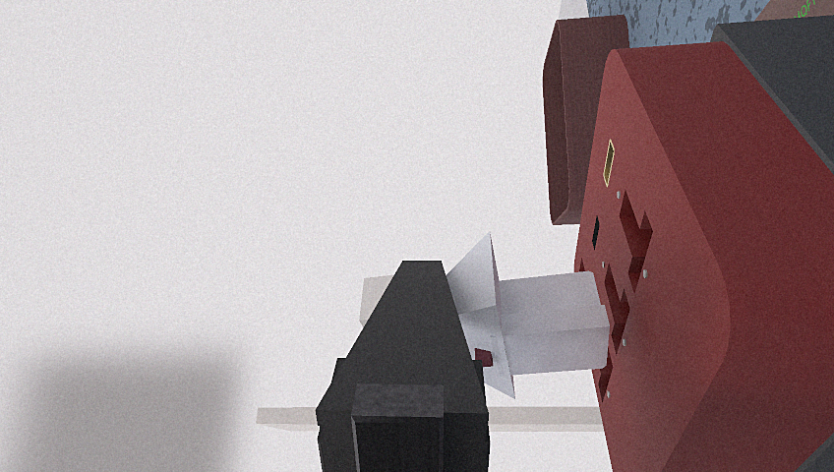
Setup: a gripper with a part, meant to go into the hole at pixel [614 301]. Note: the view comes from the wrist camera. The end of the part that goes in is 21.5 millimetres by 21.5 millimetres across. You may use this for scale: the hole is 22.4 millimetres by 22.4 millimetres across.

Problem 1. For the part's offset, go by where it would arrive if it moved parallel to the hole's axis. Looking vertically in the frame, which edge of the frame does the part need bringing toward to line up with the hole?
The top edge

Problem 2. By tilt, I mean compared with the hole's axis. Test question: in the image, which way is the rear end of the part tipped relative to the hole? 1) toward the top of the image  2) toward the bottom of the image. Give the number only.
2

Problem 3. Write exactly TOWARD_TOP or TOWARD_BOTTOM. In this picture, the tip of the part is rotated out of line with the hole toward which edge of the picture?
TOWARD_TOP

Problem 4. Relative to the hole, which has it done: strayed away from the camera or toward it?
toward

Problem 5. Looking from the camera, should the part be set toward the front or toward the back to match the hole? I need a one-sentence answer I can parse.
It should be set toward the back.

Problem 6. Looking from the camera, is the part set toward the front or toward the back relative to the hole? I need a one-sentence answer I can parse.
It is set toward the front.

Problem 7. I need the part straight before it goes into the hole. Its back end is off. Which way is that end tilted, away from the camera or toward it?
Away from the camera.

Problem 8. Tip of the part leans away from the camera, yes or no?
No

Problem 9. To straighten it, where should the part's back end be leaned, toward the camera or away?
It should be leaned toward the camera.
